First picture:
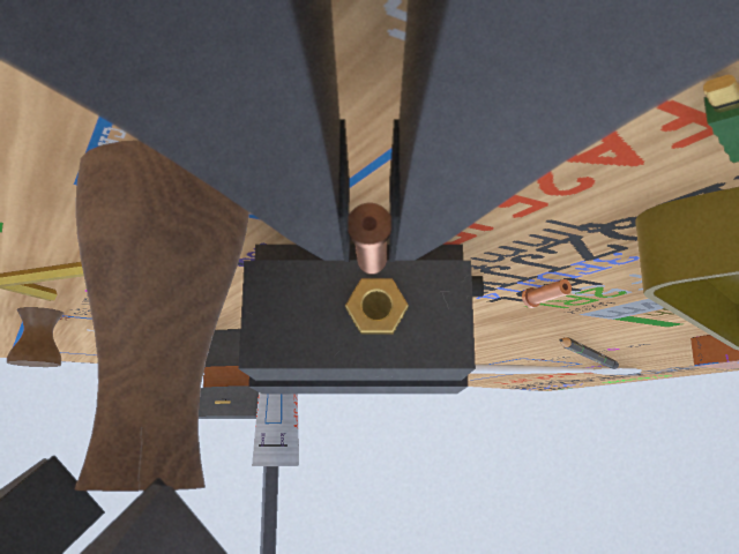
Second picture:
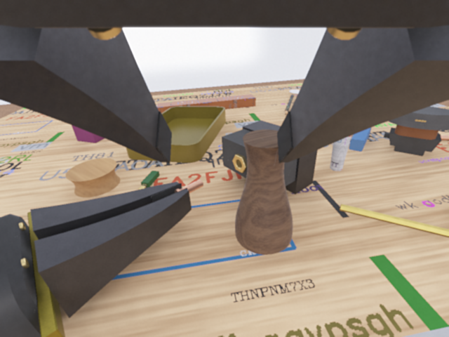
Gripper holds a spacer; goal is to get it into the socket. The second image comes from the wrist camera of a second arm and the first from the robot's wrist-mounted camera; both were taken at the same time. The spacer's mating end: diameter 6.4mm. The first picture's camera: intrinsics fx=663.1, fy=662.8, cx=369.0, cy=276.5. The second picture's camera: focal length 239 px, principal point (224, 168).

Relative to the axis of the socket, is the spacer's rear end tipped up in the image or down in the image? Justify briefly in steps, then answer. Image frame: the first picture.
Tip at (371, 259)
20 mm back along its center line: (369, 227)
If it were straight, that would be at (372, 230)
The difference has a component of 2.8 px up in the image
At about 4.91 px/mm, that's 2.8 / 4.91 = 0.6 mm
Its rear end leans asin(0.6 / 20) = 2° that way, so its tip points down in the image
Answer: up

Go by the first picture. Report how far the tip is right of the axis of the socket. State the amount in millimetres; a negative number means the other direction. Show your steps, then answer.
Tip at (371, 259), socket at (376, 305)
Gap along the axis ≈ 42.1 mm
Pushed straight in, it lands at (371, 301)
Its miss has a component of 5.4 px left
Scale that way ≈ 3.53 px/mm
Offset = 5.4 / 3.53 = 1.5 mm
Answer: -1.5

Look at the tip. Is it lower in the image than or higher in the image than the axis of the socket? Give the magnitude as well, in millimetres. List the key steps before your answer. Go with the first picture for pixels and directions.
Tip at (371, 259), socket at (376, 305)
Gap along the axis ≈ 42.1 mm
Pushed straight in, it lands at (371, 301)
Its miss has a component of 3.2 px up in the image
Scale that way ≈ 3.45 px/mm
Offset = 3.2 / 3.45 = 0.9 mm
Answer: higher, 0.9 mm

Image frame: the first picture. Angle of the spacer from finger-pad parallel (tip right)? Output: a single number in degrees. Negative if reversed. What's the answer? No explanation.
+1
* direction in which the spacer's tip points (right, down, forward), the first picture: [0.03, 0.29, 0.96]
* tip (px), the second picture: (201, 183)
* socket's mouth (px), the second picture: (238, 163)
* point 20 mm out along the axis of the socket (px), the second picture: (221, 171)
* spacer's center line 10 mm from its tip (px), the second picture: (191, 188)
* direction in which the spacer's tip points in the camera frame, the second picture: [0.76, -0.38, 0.53]
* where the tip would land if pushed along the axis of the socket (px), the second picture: (239, 165)

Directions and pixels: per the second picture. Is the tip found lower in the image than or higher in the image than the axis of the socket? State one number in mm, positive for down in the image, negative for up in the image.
+1.7

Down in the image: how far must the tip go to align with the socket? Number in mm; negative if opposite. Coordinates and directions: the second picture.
-1.7
